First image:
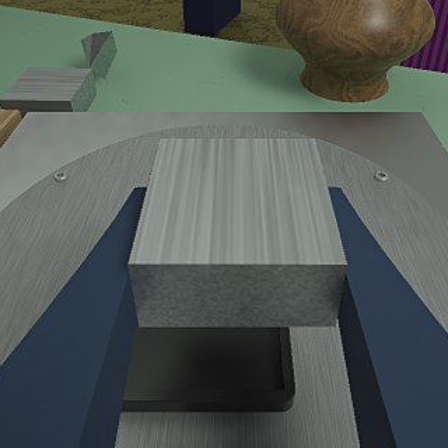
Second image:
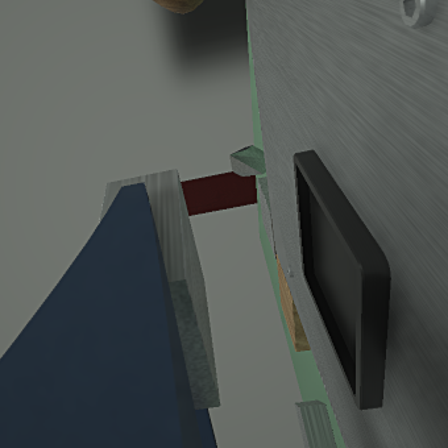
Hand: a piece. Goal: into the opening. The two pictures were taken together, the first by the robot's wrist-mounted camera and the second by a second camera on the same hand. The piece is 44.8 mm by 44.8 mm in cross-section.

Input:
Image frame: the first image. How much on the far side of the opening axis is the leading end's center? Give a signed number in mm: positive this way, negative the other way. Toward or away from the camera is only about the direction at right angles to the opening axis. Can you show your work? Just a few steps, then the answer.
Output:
The first image: leading end at (237, 250), opening at (204, 313)
The second image: leading end at (197, 279), opening at (323, 272)
Let g be the gap along the axis, d the offset away from the first image's camera, and s the offset to the right in the first image
s ≈ 10.1 mm
In the first image it looks 14.7 mm out along the axis: 0.57 g + 0.82 d - 0.05 s = 14.7
In the second image it looks 31.8 mm out along the axis: 0.98 g + 0.15 d - 0.13 s = 31.8
Solving: g = 34.6 mm, d = -5.5 mm
Answer: -5.5

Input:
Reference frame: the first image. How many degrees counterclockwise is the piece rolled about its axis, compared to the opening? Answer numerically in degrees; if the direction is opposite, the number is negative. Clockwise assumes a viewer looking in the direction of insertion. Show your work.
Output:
Across its leading end, its midline runs from (154, 250) to (320, 250)
Matched to the opening, that would run from (154, 250) to (320, 250)
So it's rolled about 0°
Answer: 0

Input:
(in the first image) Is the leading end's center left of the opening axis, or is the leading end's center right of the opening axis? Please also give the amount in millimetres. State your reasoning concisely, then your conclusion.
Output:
Leading end at (237, 250), opening at (204, 313)
Gap along the axis ≈ 34.6 mm
Pushed straight in, it lands at (237, 328)
Its miss has a component of 32.1 px right
Scale that way ≈ 3.19 px/mm
Offset = 32.1 / 3.19 = 10.1 mm
Answer: right, 10.1 mm

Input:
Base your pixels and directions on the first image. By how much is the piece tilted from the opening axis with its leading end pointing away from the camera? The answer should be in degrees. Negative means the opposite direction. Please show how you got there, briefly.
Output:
If it were straight, the piece would be seen about 42° from end-on
It's seen about 42° from end-on
Its back end leans 42 - 42 = 0°
Answer: 0
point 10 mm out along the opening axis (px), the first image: (203, 293)
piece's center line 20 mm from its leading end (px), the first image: (237, 194)
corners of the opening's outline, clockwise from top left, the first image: (144, 255), (273, 255), (284, 389), (115, 389)
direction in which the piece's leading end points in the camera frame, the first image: [0.00, 0.85, 0.52]
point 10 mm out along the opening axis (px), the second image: (287, 278)
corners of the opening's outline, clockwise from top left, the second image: (295, 162), (356, 269), (355, 398), (304, 274)
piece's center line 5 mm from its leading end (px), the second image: (179, 282)
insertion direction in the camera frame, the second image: [0.97, -0.20, -0.12]
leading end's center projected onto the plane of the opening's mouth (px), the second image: (328, 257)
